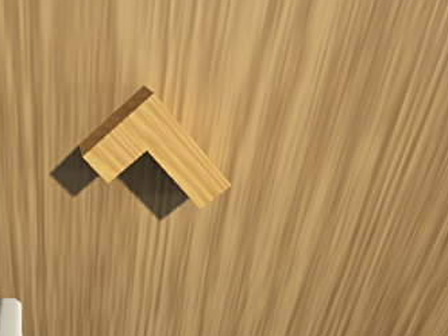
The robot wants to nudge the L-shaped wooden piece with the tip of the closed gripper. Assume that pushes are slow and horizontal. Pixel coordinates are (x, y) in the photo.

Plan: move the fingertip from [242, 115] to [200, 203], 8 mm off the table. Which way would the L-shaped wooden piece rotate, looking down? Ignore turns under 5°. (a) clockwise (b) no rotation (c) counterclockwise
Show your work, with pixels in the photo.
In the photo, it goes mostly down.
The center of mass is at [155, 147].
The push's line passes right of the center of mass.
Pushing down, right of the center of mass, turns it clockwise.
Answer: a
